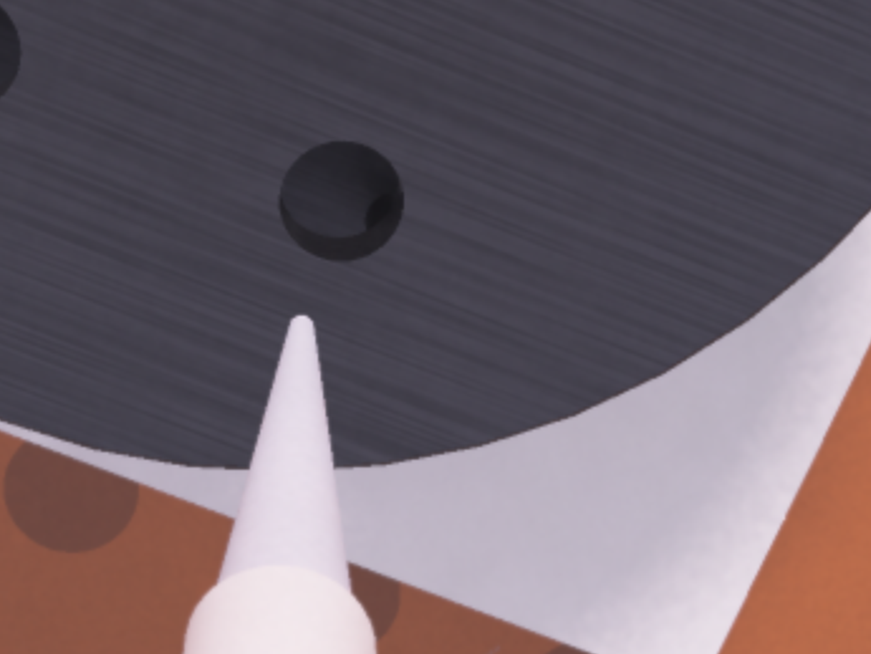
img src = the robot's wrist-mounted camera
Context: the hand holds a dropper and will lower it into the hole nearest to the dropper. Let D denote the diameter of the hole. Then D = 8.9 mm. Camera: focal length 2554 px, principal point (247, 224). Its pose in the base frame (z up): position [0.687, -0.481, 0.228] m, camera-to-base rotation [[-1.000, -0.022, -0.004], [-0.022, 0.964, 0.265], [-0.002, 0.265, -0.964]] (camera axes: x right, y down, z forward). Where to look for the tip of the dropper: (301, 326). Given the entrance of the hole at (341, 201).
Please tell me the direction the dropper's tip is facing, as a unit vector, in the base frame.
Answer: [-0.04, -0.11, -0.99]
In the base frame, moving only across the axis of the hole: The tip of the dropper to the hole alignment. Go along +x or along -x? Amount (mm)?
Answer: -x, 3 mm
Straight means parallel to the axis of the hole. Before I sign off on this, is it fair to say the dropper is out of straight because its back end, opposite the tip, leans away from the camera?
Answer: Yes
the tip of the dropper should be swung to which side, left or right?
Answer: left
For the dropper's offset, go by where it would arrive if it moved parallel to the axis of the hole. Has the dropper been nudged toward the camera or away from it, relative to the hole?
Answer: Away from it
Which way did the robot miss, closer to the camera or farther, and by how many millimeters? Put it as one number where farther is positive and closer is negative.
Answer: +3 mm
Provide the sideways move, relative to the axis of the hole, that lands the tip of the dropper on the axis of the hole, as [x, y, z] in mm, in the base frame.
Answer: [-3.1, -3.4, 0.0]
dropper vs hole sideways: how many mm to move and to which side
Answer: 3 mm, right
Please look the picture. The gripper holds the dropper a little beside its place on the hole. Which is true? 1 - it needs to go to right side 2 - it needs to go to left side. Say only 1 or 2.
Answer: 1
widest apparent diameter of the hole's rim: 125 px
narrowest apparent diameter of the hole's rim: 120 px
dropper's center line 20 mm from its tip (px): (292, 469)
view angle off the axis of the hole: 15.0 degrees
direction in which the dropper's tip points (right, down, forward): [0.05, -0.37, 0.93]
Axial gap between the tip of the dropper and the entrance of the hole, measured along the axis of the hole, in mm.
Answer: Can't tell exactly when looking along the axis: probably 15 to 34 mm. A look from the side would settle it.
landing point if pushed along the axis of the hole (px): (296, 247)
